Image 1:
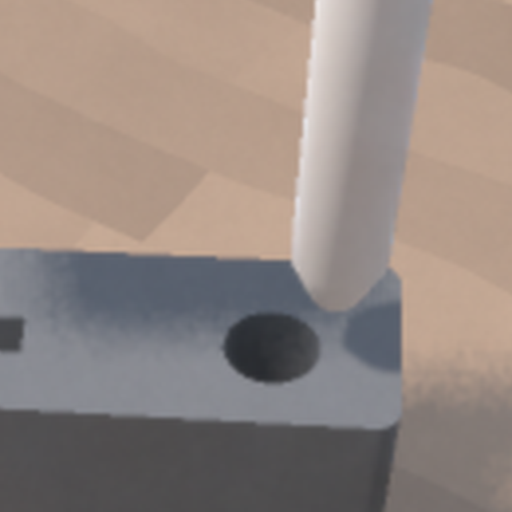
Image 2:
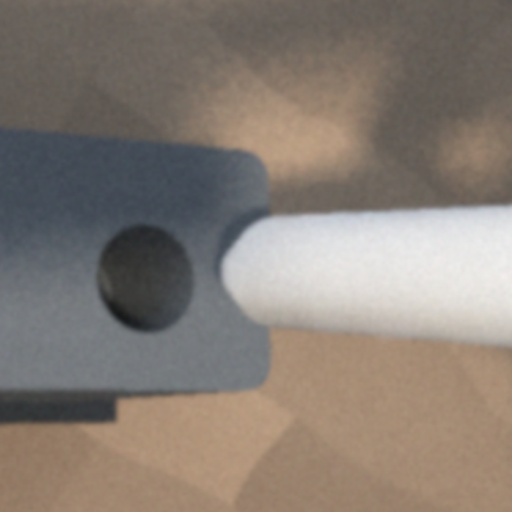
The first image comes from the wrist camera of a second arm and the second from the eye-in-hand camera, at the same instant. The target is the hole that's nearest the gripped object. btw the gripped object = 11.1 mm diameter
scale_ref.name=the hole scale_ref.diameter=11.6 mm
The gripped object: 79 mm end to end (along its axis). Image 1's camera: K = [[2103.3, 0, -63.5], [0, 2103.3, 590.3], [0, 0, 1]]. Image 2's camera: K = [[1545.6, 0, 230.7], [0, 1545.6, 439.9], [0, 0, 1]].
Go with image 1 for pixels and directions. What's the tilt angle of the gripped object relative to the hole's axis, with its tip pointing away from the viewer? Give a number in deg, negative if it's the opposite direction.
+6
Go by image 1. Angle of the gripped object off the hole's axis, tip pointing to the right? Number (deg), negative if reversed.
0
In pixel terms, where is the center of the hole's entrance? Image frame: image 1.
[271, 347]
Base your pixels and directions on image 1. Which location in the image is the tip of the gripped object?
[335, 290]
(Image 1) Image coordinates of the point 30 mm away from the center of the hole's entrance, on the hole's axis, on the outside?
[290, 158]
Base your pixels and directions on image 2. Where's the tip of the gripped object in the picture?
[246, 272]
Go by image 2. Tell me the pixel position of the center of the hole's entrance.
[146, 278]
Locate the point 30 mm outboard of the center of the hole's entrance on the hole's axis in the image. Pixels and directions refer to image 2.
[290, 247]
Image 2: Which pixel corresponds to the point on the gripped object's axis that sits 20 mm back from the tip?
[351, 273]
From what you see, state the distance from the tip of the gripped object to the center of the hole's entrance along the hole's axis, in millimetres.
10
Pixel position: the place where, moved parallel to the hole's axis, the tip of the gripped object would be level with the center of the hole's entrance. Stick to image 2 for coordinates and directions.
[201, 281]
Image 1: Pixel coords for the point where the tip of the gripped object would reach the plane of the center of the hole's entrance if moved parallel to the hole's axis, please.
[328, 350]
